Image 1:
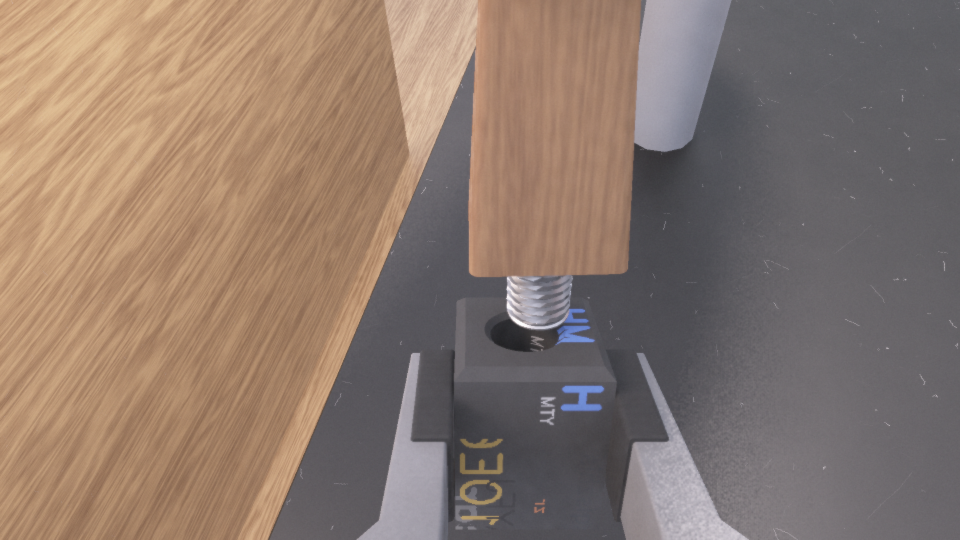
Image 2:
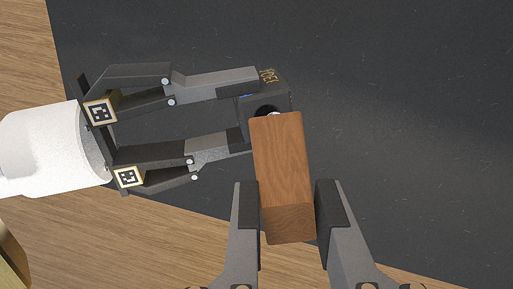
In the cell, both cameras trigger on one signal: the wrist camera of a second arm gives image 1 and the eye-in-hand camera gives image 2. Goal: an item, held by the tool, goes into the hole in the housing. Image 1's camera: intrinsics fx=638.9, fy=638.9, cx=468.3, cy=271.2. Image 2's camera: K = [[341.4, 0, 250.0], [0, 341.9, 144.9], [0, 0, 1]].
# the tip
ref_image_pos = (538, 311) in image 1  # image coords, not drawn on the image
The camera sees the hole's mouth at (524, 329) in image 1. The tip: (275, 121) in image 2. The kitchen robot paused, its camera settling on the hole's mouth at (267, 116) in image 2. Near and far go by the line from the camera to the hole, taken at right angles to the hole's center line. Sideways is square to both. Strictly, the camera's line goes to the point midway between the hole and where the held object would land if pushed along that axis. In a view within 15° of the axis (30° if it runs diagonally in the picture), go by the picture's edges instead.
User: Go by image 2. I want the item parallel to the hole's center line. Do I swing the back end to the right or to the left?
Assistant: Right
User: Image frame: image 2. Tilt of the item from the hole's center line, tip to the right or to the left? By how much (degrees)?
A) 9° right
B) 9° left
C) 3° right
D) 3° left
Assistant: A
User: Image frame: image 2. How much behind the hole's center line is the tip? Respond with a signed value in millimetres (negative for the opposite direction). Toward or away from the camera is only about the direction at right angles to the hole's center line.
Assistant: +5
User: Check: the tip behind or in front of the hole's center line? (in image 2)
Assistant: Behind
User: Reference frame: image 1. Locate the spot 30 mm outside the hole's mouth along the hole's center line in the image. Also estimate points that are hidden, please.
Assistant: (529, 215)
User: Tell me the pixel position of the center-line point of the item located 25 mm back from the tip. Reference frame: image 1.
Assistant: (542, 227)
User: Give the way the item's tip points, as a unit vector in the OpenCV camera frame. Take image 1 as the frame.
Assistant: [0.03, 0.80, 0.59]
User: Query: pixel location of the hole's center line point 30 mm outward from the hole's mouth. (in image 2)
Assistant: (277, 137)
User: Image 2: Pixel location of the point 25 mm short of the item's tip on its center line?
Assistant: (277, 138)
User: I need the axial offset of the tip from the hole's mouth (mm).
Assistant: 2
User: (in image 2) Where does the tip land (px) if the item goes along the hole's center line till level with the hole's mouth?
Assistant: (274, 119)
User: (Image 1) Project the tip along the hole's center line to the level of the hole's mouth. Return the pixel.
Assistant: (537, 319)
